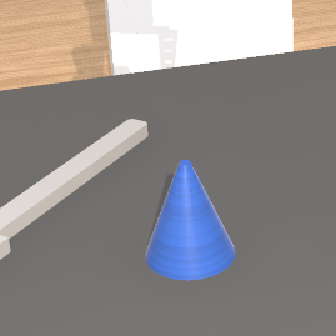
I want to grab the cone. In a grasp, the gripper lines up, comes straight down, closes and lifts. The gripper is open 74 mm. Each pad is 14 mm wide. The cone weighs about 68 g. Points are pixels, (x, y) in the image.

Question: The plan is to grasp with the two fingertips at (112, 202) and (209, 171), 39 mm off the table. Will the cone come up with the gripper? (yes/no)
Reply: no
